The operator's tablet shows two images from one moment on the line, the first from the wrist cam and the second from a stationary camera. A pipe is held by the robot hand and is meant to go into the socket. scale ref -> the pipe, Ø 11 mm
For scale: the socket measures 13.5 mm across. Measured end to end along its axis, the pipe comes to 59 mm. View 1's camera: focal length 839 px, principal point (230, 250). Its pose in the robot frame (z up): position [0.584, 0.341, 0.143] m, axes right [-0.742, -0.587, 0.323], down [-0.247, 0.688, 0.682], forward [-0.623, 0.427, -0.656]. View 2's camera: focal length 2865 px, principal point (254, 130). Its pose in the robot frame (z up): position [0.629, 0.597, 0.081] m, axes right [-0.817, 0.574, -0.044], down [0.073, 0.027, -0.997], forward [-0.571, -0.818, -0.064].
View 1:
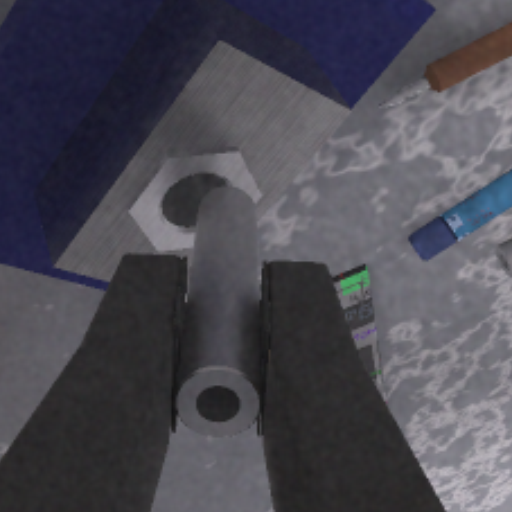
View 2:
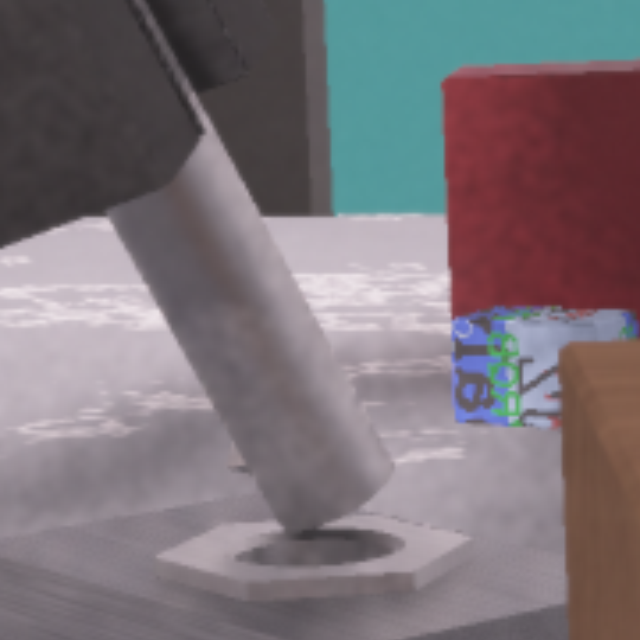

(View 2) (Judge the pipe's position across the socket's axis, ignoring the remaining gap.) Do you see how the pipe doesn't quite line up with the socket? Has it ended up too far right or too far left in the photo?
It's ended up too far right.
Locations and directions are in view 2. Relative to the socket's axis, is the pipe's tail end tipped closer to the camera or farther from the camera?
Closer
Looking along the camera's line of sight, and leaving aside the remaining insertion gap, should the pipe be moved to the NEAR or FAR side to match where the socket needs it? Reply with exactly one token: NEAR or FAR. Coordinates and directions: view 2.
NEAR
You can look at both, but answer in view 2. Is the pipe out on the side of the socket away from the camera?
Yes
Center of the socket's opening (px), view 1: (197, 203)
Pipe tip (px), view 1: (227, 213)
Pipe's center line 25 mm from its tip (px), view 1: (224, 275)
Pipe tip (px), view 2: (335, 492)
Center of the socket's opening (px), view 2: (314, 546)
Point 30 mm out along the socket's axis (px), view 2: (298, 185)
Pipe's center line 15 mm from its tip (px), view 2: (254, 344)
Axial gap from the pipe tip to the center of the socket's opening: 3.6 mm
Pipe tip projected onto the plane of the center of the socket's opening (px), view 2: (337, 534)
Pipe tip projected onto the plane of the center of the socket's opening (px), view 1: (221, 200)
